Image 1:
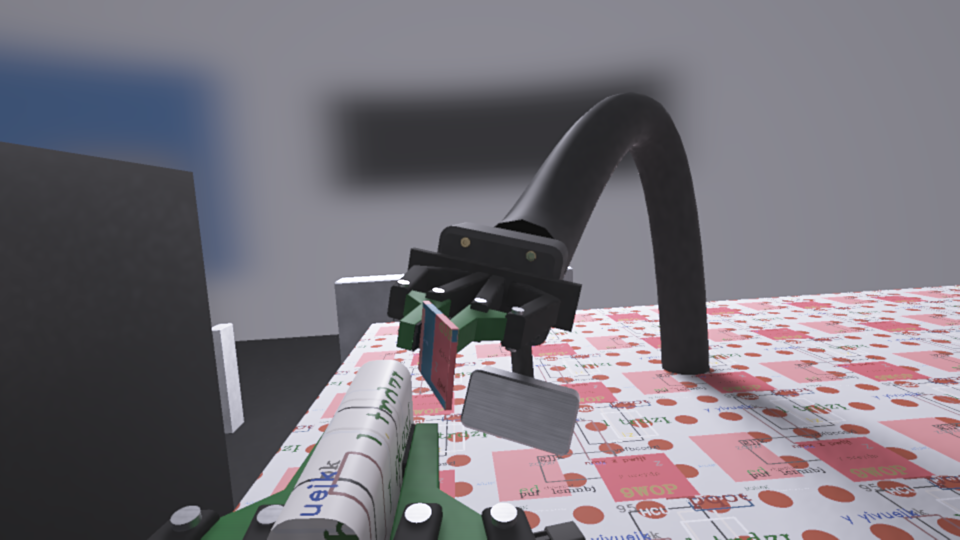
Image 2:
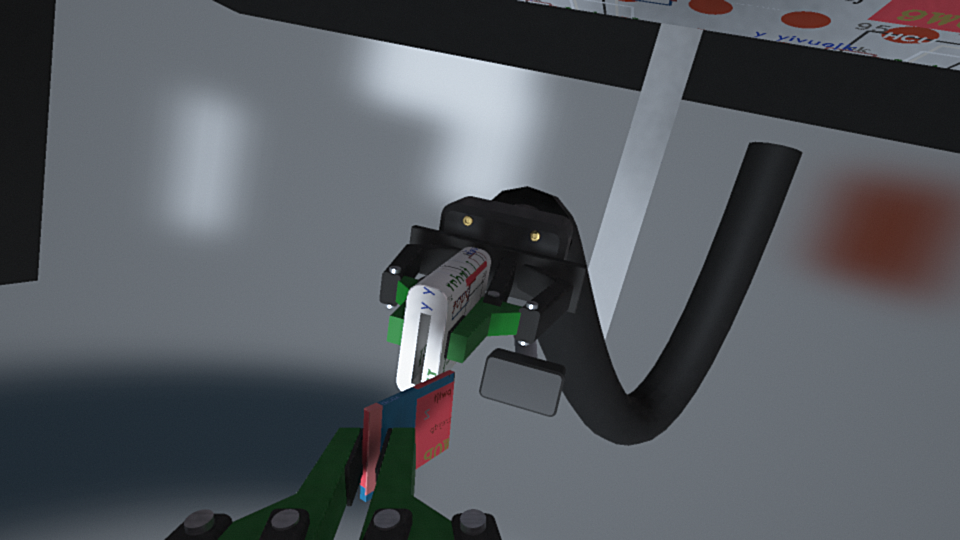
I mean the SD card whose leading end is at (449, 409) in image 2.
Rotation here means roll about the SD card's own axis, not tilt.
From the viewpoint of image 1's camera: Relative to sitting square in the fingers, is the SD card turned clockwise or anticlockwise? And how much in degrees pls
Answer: anticlockwise, 6.3°
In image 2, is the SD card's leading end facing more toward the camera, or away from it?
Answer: away
